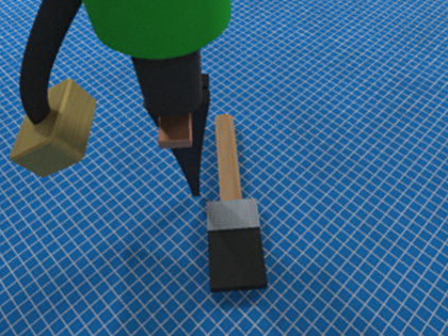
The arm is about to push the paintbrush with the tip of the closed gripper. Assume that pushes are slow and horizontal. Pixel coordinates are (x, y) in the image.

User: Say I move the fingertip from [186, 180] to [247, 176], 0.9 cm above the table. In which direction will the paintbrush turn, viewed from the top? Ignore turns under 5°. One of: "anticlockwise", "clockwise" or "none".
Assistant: clockwise
